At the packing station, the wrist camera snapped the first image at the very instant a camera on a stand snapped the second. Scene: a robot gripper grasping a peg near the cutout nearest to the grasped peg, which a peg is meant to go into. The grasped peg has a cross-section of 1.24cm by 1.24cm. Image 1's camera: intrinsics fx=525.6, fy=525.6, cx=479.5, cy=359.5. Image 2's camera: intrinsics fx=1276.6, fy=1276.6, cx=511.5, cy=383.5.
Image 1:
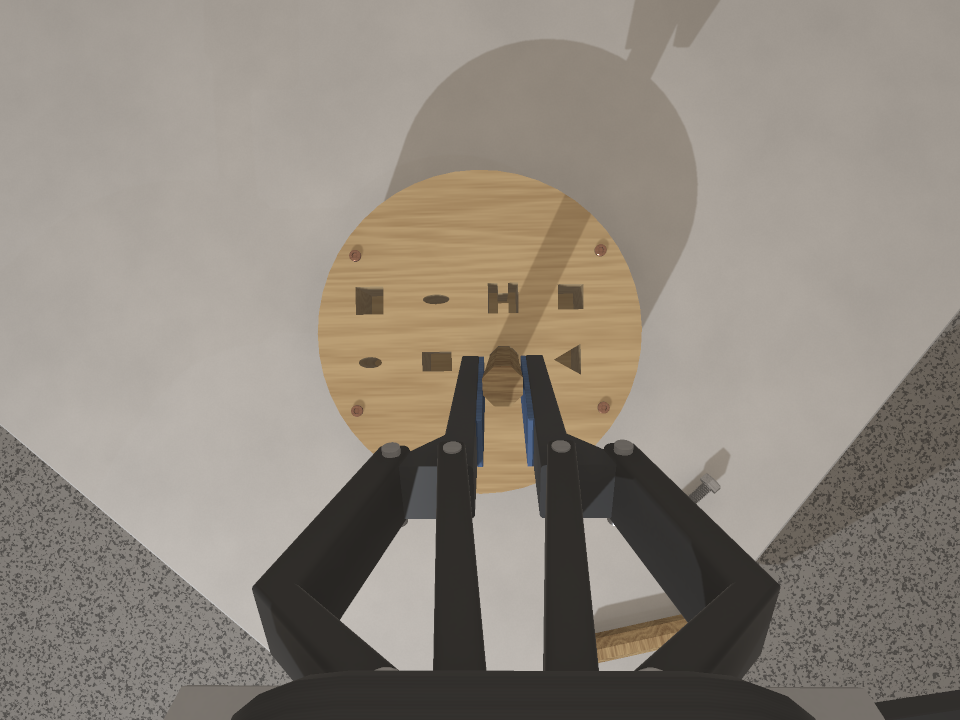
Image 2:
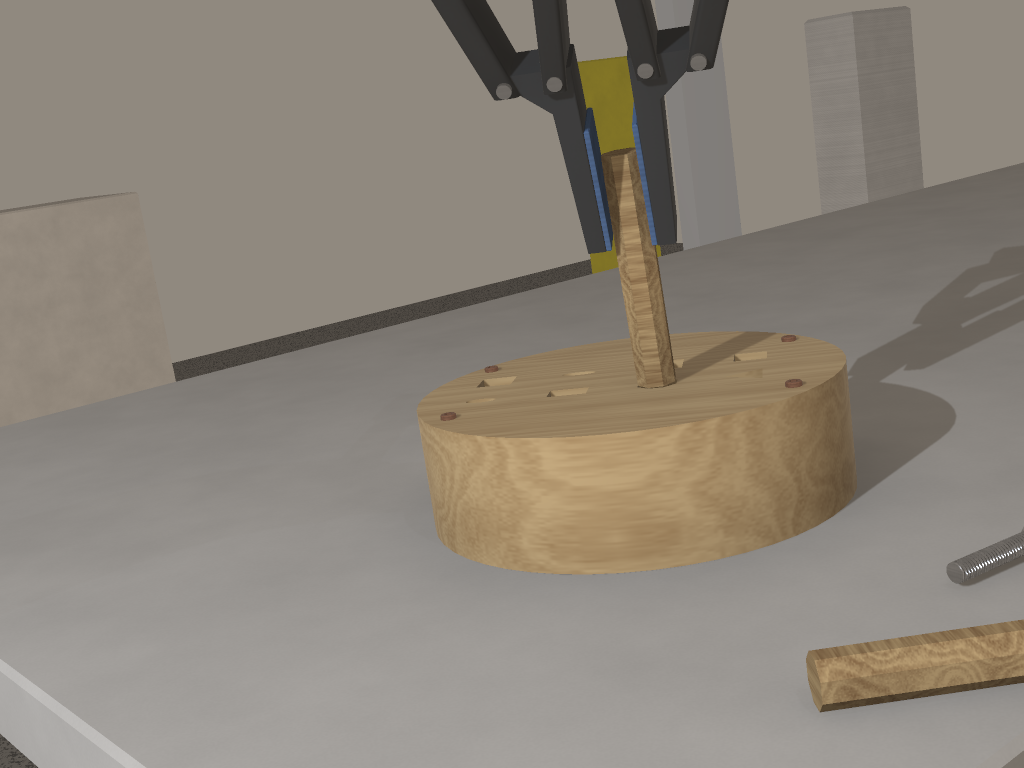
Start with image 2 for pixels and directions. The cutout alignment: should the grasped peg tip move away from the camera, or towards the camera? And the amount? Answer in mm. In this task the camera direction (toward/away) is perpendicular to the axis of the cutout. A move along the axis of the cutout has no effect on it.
0.0 mm
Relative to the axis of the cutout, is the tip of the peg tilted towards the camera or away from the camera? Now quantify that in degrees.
away, 6°
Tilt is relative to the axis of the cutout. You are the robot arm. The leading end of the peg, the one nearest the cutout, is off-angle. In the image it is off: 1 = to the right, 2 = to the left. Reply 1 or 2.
1
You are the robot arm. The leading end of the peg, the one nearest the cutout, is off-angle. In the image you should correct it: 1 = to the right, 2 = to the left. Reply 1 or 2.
2
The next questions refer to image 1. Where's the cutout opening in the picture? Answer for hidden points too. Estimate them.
(504, 360)
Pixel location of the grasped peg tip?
(504, 360)
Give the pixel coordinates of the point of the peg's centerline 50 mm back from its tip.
(503, 374)
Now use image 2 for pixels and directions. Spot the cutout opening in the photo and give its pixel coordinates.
(657, 383)
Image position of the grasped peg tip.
(656, 380)
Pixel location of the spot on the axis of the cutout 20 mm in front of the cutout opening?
(650, 324)
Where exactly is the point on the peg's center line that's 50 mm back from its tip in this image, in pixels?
(633, 235)
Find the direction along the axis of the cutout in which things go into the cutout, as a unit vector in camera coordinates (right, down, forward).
[0.14, 0.97, 0.21]
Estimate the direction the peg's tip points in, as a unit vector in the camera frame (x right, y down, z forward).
[0.18, 0.93, 0.31]
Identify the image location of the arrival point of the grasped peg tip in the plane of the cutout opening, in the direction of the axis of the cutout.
(657, 383)
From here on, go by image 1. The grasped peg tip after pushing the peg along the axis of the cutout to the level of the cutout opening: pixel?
(503, 360)
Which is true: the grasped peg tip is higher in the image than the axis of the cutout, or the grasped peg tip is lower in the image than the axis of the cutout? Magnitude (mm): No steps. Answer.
0.0 mm
